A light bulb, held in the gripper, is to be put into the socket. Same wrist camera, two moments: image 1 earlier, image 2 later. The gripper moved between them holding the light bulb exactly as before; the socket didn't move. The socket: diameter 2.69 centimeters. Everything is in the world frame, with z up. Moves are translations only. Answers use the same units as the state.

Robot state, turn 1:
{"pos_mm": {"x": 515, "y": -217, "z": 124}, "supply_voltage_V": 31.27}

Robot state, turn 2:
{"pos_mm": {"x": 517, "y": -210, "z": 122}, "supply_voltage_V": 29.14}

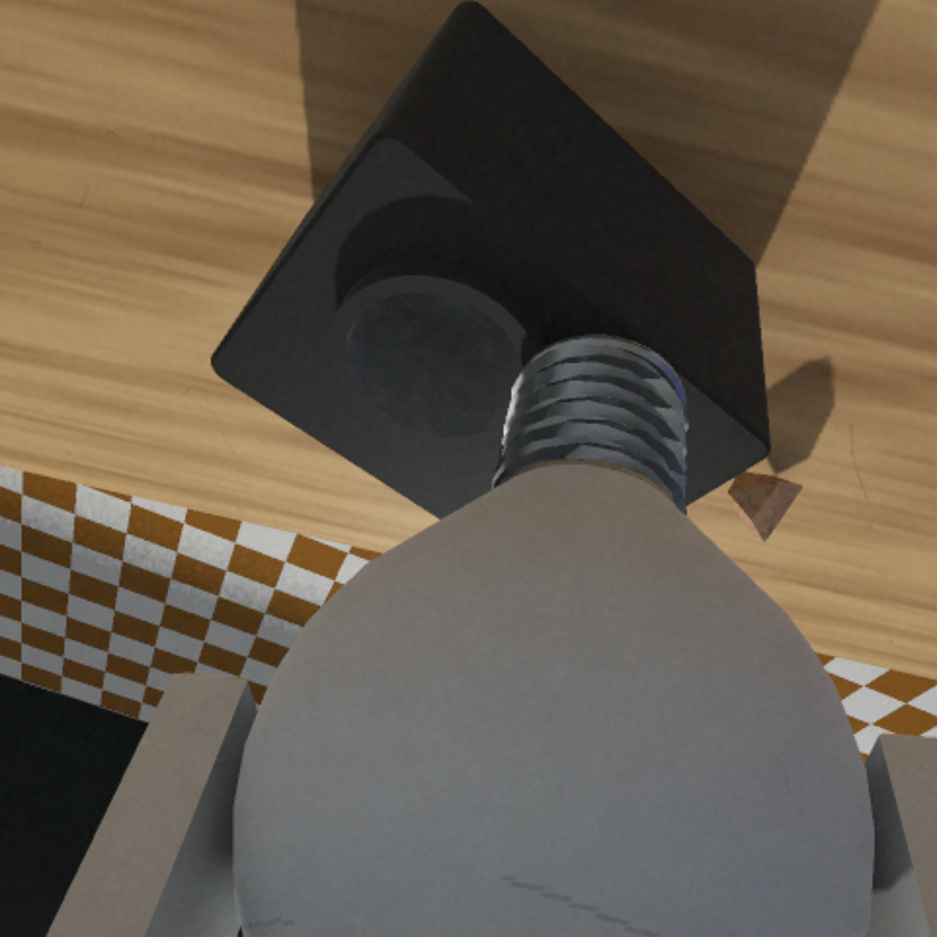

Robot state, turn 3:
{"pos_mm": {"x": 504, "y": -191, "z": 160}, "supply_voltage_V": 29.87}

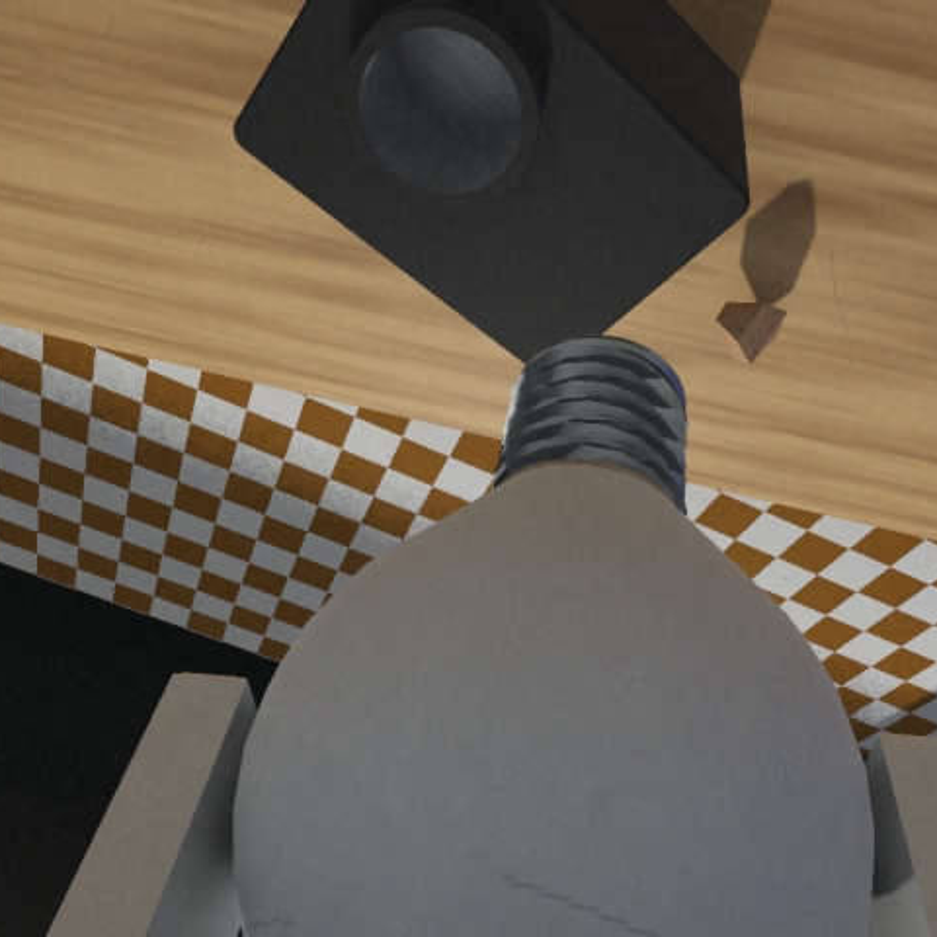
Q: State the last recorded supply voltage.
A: 29.87 V
